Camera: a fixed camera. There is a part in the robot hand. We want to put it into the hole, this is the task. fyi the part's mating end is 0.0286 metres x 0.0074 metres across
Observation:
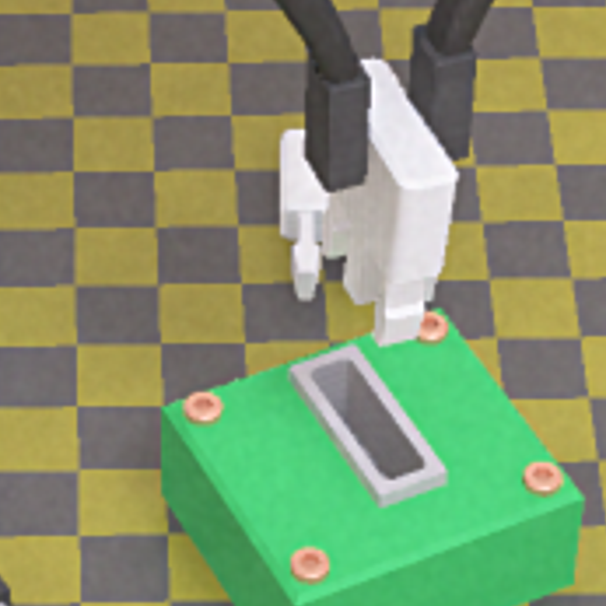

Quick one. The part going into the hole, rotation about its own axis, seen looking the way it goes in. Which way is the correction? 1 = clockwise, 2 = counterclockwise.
2

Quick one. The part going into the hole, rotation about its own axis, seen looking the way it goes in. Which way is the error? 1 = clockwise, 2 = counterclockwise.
1

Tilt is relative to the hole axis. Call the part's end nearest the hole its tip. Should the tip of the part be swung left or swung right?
It should be swung right.

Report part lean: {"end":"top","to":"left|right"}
{"end":"top","to":"right"}

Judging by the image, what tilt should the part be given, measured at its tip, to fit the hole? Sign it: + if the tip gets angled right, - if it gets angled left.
3°

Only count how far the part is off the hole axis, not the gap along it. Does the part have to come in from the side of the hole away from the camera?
Yes

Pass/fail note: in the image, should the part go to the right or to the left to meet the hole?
To the right

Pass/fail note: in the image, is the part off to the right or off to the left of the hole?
Off to the left

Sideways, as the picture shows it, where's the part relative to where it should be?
Too far left

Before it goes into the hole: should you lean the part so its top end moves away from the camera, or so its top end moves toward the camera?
toward

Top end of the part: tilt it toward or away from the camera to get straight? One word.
toward
